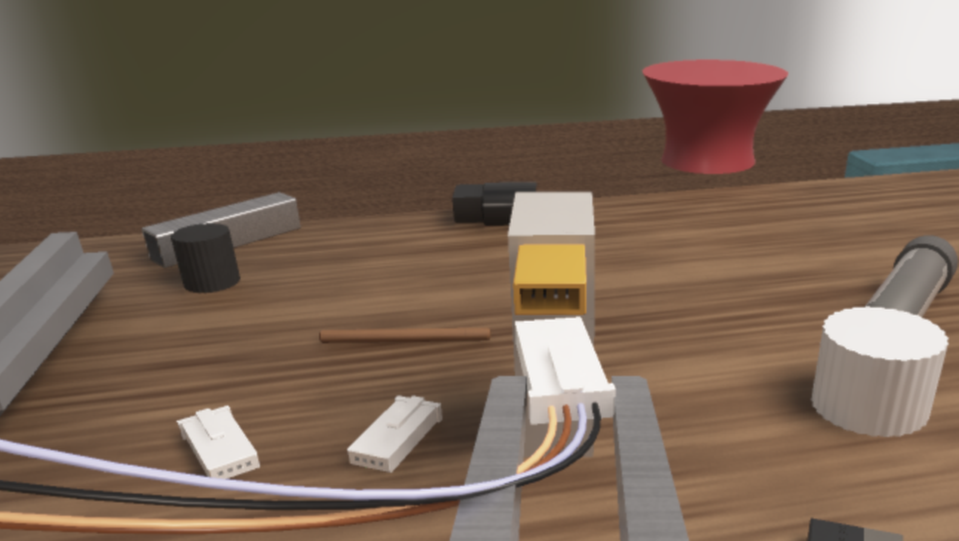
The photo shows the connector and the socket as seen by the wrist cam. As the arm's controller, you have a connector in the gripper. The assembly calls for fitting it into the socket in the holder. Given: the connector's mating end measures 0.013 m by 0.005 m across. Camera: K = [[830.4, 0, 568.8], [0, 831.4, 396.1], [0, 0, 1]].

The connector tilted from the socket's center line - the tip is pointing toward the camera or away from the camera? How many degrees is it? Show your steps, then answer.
Tip at [548, 330]
20 mm back along its center line: [564, 379]
If it were straight, that would be at [545, 380]
The difference has a component of 1.1 px toward the camera
At about 4.85 px/mm, that's 1.1 / 4.85 = 0.2 mm
Its back end leans asin(0.2 / 20) = 1° that way, so its tip points away from the camera
Answer: Away, 1°
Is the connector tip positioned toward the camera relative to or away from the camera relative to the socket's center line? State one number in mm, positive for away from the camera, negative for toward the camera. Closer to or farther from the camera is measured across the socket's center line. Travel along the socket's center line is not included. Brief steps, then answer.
Tip at [548, 330], socket at [550, 299]
Gap along the axis ≈ 19.6 mm
Pushed straight in, it lands at [550, 290]
Its miss has a component of 8.7 px toward the camera
Scale that way ≈ 4.18 px/mm
Offset = 8.7 / 4.18 = 2.1 mm
Answer: -2.1
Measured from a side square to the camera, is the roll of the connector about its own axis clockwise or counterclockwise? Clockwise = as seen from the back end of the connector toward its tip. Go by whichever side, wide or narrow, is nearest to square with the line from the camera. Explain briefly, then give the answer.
Across its tip, its midline runs from [515, 332] to [580, 328]
Square to the camera, that would run from [517, 340] to [579, 320]
So it's rolled about 15° clockwise
Answer: Clockwise
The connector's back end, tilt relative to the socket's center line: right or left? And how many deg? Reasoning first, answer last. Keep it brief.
Tip at [548, 330]
20 mm back along its center line: [564, 379]
If it were straight, that would be at [545, 380]
The difference has a component of 18.4 px right
At about 5.59 px/mm, that's 18.4 / 5.59 = 3.3 mm
Its back end leans asin(3.3 / 20) = 9° that way, so its tip points left
Answer: Right, 9°
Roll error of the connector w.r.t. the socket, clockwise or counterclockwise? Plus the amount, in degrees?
Clockwise, 1°
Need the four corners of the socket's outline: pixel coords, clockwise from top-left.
[519, 288], [579, 288], [579, 309], [520, 310]
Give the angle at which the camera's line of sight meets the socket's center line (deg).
24°
